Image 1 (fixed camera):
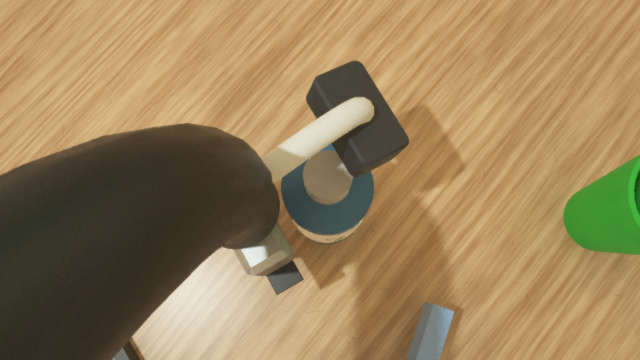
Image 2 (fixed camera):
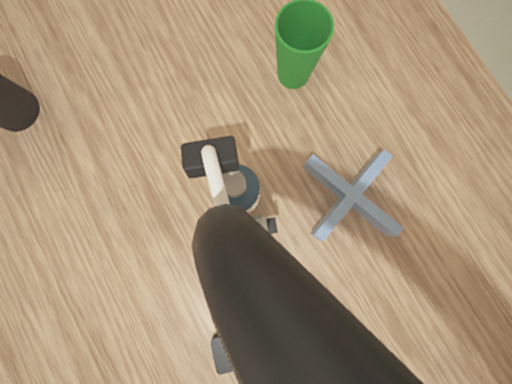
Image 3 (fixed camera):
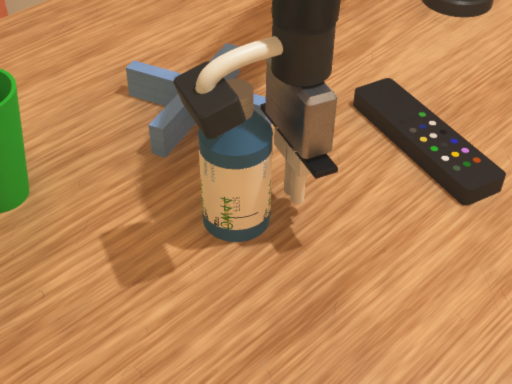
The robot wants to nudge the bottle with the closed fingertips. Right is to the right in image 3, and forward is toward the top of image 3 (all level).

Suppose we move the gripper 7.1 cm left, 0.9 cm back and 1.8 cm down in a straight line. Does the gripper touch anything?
Yes
